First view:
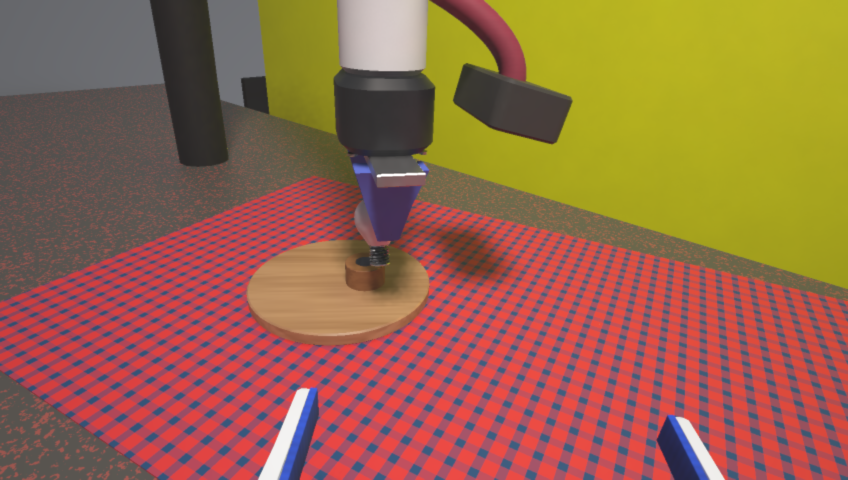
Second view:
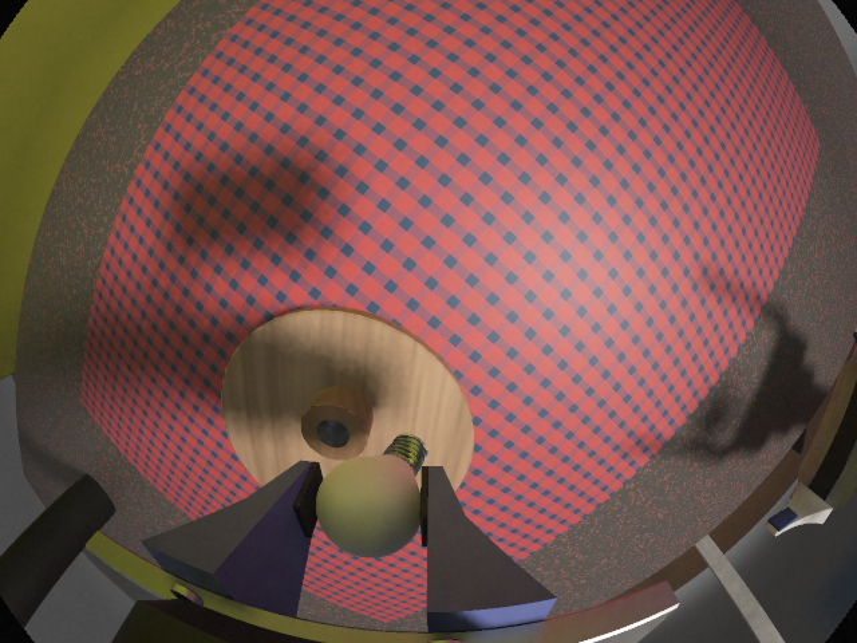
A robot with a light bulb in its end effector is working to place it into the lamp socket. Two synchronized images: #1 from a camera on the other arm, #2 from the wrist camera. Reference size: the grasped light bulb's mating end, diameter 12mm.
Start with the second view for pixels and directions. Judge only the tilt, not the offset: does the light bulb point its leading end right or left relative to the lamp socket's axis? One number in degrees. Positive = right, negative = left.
18

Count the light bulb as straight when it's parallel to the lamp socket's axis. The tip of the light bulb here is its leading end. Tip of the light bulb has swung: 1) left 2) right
2

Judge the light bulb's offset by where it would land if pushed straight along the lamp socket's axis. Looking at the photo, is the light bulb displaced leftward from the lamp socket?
No

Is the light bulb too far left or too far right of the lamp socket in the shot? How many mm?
Right, 26.7 mm

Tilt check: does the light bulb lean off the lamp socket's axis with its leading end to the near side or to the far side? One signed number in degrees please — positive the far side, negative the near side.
-6

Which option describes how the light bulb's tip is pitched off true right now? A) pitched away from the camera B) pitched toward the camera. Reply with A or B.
B

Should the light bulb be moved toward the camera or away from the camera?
away from the camera

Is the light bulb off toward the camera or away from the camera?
toward the camera
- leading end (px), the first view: (380, 264)
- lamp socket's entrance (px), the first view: (365, 261)
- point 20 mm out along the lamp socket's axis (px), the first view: (364, 234)
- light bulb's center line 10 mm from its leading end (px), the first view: (379, 247)
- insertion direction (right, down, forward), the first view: [-0.04, 0.90, 0.43]
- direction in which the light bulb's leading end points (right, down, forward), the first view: [0.04, 0.99, 0.12]
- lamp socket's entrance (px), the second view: (332, 434)
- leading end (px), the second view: (410, 447)
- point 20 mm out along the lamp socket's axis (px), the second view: (317, 468)
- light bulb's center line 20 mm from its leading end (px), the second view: (382, 488)
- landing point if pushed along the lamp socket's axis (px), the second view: (412, 424)
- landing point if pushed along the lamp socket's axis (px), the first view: (380, 284)

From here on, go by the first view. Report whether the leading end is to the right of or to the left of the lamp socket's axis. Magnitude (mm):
9.2 mm right

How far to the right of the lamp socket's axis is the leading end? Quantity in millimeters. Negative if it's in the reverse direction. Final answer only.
9.2
